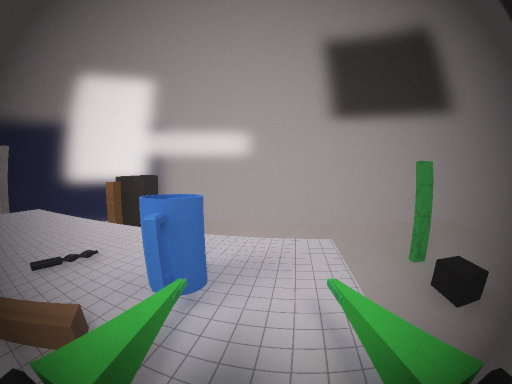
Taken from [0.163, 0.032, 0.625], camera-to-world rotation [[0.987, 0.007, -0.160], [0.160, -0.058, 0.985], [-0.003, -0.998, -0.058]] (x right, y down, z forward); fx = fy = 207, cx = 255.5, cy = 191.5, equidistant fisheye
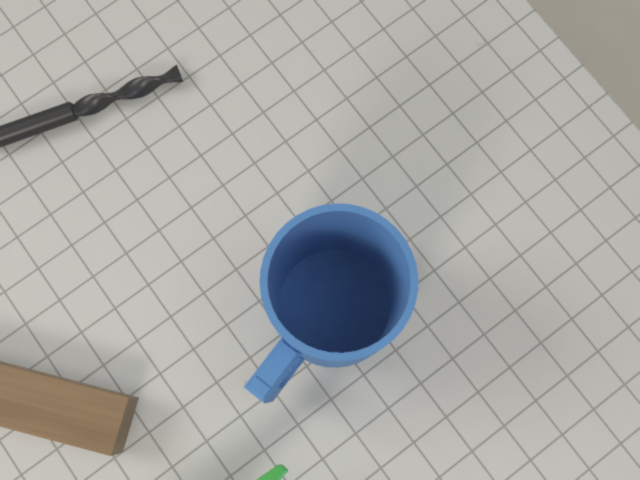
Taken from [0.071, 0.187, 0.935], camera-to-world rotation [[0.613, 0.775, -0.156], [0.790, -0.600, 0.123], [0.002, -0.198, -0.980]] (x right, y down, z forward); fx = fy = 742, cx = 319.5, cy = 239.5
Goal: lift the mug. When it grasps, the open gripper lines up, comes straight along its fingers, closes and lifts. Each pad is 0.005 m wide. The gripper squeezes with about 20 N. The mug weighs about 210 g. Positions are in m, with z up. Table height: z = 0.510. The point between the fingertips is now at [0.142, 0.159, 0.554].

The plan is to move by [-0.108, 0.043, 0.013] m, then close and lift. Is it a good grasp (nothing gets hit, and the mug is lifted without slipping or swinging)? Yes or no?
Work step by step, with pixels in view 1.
Open fingertips: [121, 235] and [205, 241]
Their height above the table: 0.056 m
Way in: clear.
The fingers overlap it by 0.043 m from their tips.
Width at the pads: 0.052 m
Once gripped, the pads press on it head-on.
Weight: about 210 g
Center of mass: [172, 247]
The pads can hold that.
Answer: Yes

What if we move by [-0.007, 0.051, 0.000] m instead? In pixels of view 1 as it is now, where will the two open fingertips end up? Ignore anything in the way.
[204, 256] and [311, 256]

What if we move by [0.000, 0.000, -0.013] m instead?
[189, 296] and [324, 296]
